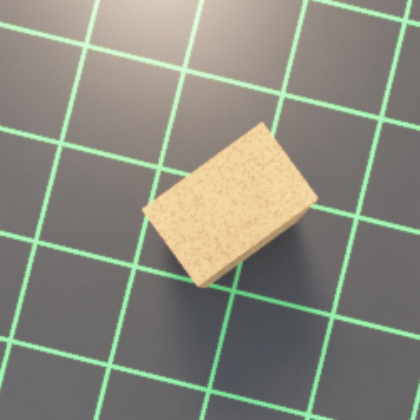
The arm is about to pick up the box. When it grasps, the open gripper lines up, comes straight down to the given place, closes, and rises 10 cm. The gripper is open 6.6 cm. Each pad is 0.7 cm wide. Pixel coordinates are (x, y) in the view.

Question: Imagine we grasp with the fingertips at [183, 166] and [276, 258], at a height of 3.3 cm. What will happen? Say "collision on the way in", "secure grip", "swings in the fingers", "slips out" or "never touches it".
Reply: secure grip
